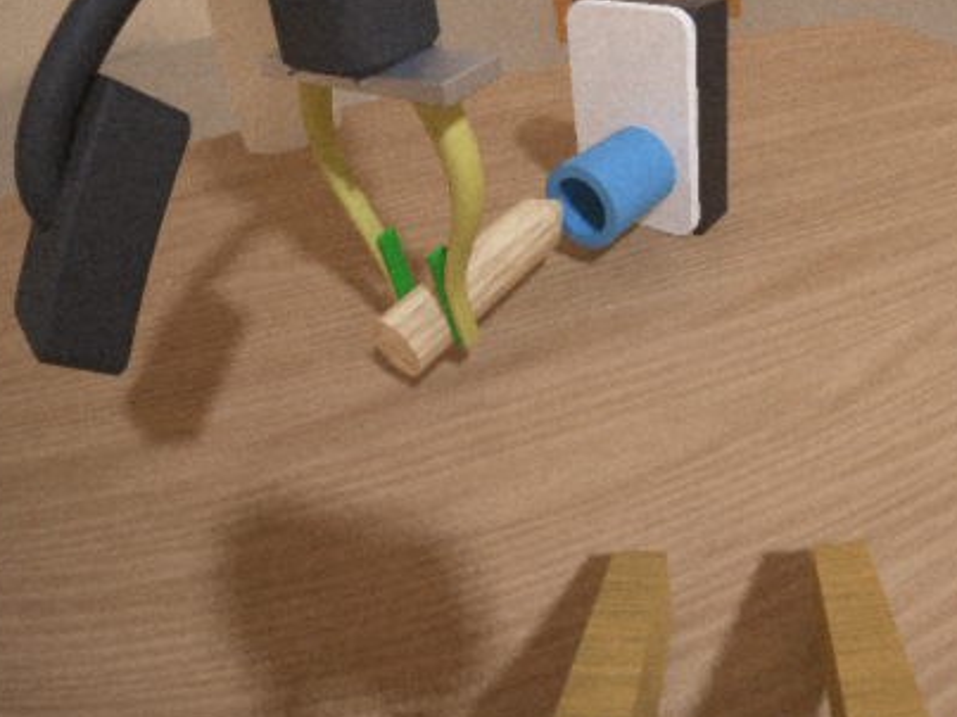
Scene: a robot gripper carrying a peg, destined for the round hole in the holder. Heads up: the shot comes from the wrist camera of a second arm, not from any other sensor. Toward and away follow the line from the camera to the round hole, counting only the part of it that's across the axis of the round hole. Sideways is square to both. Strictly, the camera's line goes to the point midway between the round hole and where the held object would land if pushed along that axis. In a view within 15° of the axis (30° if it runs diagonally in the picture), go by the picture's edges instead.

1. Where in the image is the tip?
(557,206)
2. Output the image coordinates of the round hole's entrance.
(579,207)
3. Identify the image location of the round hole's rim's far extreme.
(563,218)
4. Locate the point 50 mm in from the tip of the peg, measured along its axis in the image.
(478,275)
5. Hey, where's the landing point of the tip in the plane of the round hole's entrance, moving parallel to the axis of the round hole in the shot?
(558,205)
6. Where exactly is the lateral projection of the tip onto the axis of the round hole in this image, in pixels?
(578,208)
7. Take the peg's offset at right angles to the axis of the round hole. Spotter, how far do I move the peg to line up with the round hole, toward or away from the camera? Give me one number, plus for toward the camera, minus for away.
+10.7 mm
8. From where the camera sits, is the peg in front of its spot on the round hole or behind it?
behind
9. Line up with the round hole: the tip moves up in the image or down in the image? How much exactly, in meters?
Down, 0.0052 m
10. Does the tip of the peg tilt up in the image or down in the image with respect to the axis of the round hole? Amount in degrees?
Up, 5 degrees
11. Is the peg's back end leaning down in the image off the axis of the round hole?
Yes
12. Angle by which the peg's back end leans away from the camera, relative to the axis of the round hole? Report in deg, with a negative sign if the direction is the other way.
-2
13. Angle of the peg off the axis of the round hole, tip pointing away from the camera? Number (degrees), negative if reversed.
2
